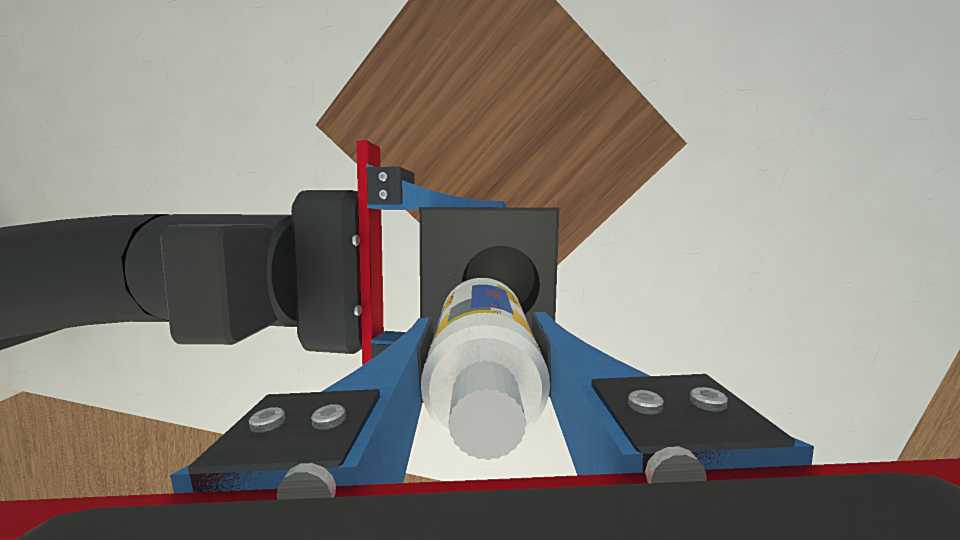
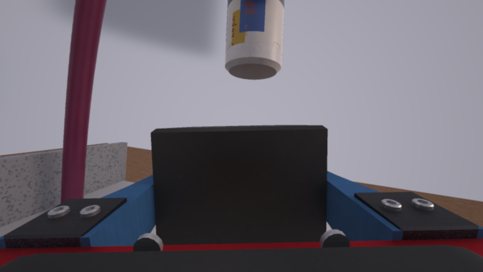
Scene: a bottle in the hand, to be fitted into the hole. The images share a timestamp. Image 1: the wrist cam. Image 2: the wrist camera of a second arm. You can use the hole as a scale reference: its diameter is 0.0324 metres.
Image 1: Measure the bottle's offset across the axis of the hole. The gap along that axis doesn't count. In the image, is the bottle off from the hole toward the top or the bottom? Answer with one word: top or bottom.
bottom
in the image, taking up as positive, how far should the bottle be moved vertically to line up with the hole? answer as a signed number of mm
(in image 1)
+7 mm
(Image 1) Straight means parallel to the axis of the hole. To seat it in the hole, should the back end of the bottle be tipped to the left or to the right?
left
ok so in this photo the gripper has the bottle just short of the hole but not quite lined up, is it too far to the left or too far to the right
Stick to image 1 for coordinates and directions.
too far to the left
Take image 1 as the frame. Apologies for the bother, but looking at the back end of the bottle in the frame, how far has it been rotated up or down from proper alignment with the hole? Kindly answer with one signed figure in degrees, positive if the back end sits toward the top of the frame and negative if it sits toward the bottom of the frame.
-4°
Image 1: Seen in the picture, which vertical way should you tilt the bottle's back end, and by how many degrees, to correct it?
Up, 4°
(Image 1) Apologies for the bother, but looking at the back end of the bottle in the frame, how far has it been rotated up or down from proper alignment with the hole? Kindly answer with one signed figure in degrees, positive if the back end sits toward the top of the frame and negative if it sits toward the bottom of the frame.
-4°
